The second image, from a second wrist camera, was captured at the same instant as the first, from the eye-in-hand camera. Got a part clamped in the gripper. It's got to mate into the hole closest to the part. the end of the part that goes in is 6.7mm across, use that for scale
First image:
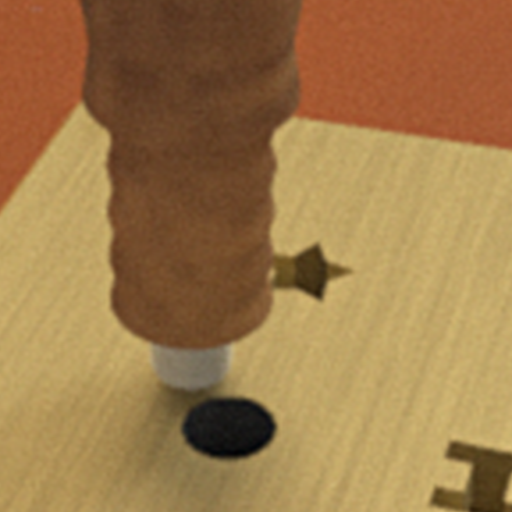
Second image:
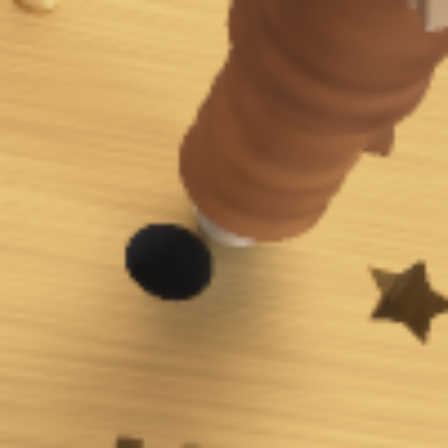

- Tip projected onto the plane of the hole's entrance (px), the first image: [192, 376]
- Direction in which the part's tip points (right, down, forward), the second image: [-0.38, 0.52, 0.76]
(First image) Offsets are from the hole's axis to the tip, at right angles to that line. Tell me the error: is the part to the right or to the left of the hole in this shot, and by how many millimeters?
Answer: To the left, 2.8 millimeters
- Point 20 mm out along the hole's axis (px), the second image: [235, 129]
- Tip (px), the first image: [191, 363]
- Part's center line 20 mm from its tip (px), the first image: [191, 163]
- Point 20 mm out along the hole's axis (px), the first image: [220, 225]
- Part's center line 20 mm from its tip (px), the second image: [304, 88]
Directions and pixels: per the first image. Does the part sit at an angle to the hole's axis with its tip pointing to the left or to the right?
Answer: Left
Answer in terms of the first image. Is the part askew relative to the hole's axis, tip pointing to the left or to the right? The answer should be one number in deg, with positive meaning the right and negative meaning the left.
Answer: -2
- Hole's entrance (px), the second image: [169, 261]
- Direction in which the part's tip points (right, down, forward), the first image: [0.02, 0.85, 0.52]
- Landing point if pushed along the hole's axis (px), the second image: [227, 222]
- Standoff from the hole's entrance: 1.5 mm
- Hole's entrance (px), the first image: [229, 427]
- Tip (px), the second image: [232, 213]
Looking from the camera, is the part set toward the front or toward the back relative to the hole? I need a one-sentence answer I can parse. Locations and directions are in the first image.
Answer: It is set toward the back.
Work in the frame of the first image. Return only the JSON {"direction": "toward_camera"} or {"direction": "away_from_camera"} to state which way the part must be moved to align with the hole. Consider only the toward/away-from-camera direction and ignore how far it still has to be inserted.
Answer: {"direction": "toward_camera"}
